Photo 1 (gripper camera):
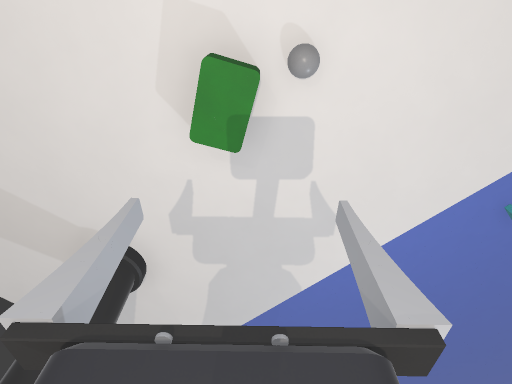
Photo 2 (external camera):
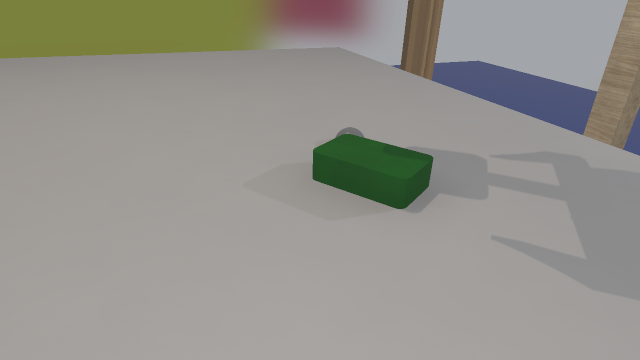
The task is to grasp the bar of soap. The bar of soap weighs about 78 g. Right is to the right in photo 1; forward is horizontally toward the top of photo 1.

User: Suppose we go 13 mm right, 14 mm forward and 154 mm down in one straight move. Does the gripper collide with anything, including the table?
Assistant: Yes.
